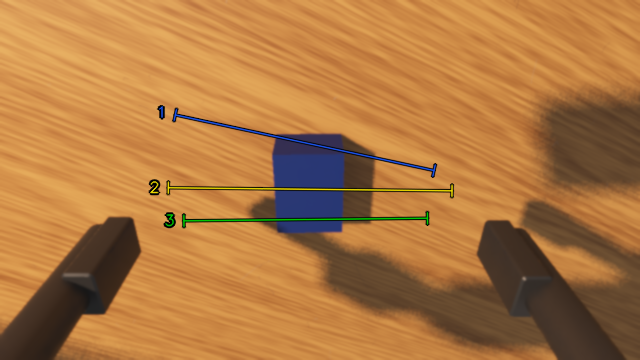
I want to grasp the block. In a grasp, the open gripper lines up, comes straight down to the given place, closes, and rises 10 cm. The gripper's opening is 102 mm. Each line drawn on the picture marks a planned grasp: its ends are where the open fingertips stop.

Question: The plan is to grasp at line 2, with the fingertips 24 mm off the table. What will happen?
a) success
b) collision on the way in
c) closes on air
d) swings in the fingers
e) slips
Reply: c
